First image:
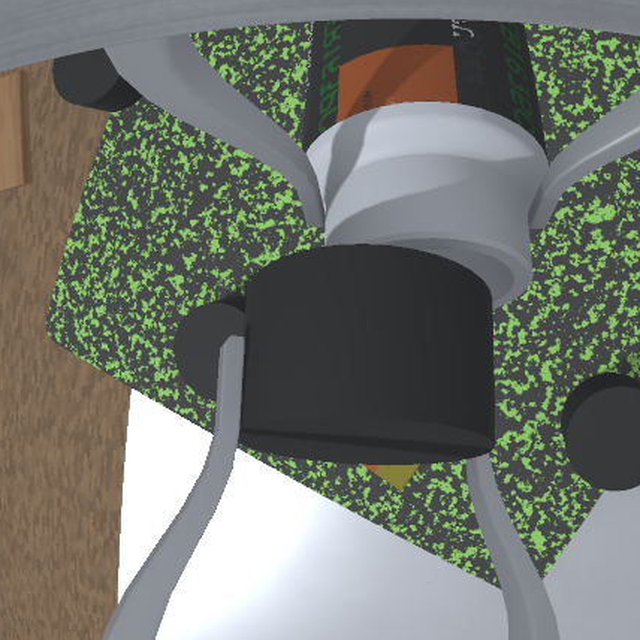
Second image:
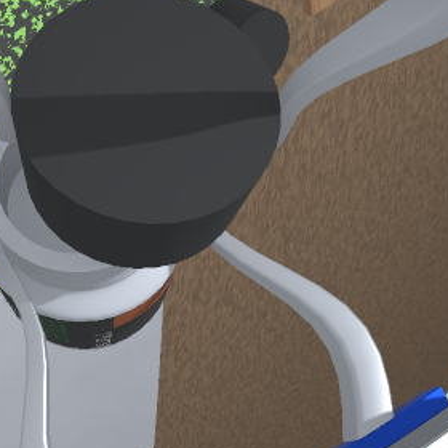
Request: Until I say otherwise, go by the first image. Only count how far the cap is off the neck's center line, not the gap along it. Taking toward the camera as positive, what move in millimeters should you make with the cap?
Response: -5.8 mm

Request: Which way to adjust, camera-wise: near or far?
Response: Far.

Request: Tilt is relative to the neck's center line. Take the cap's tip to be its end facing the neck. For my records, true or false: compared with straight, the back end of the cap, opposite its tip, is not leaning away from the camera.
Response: True

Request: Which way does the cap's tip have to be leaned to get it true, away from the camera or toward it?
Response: Toward

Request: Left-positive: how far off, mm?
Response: 13.0 mm

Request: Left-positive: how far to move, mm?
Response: -13.0 mm
